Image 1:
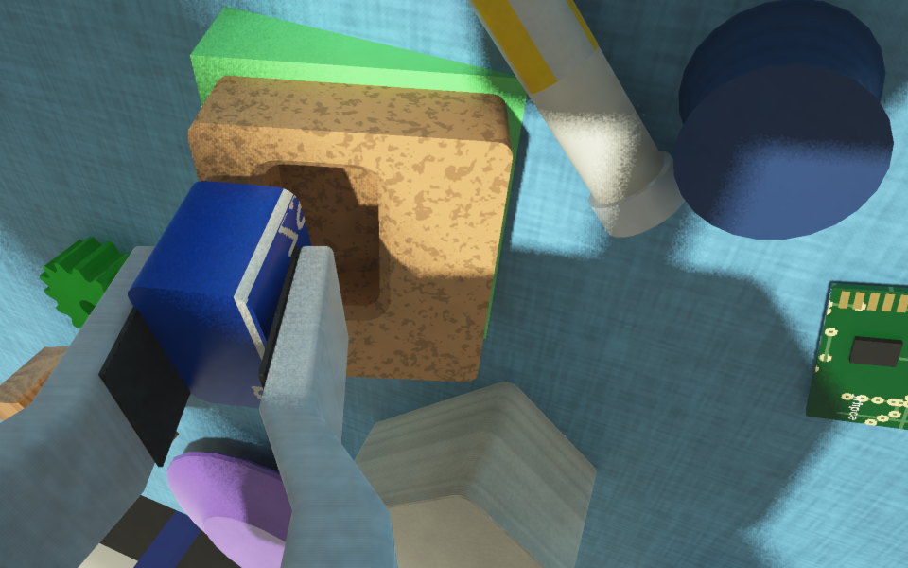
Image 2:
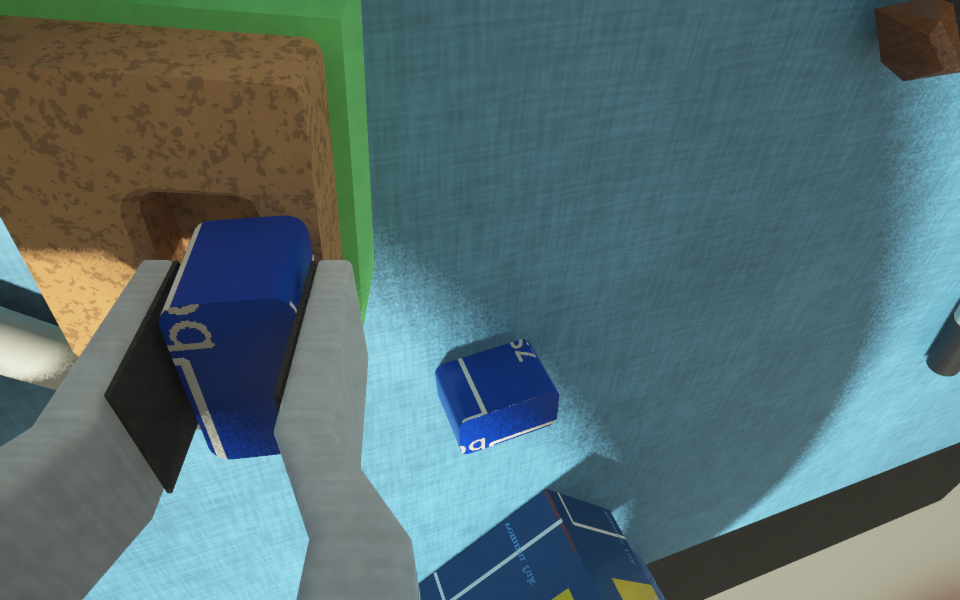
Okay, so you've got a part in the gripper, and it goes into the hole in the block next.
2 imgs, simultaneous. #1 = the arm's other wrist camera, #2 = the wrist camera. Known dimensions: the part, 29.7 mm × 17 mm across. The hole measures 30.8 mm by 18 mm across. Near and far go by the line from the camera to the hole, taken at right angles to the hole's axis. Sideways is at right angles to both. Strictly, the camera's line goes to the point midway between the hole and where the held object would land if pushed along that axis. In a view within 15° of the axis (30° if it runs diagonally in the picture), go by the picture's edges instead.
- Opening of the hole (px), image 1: [324, 249]
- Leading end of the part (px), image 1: [264, 252]
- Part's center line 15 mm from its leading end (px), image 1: [232, 326]
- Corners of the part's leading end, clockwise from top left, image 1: [185, 179], [296, 188], [329, 312], [239, 303]
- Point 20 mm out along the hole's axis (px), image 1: [304, 339]
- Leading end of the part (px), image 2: [267, 297]
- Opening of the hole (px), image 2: [212, 278]
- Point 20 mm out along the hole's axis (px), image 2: [171, 373]
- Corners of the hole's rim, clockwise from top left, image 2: [128, 198], [252, 205], [281, 344], [179, 339]
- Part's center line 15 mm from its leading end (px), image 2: [255, 359]
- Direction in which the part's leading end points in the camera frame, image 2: [-0.13, -0.61, 0.78]
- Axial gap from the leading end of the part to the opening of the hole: 2.6 mm
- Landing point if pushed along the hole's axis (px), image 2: [271, 286]
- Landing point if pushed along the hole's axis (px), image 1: [268, 242]

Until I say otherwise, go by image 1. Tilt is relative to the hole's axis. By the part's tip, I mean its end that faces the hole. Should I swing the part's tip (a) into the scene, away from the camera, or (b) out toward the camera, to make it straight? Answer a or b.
a

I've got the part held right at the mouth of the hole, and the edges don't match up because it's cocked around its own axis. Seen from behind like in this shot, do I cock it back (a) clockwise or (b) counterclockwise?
a

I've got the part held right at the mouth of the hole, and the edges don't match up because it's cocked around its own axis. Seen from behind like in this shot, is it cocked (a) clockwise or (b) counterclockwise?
b

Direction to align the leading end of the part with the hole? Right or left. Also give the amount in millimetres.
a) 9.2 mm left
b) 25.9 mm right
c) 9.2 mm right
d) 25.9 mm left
c

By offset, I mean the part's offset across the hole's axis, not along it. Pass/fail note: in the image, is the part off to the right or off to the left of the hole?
Off to the left

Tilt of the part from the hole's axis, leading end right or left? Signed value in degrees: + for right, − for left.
+4.8

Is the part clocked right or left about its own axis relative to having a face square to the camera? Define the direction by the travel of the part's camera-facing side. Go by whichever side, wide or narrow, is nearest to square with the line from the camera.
Left
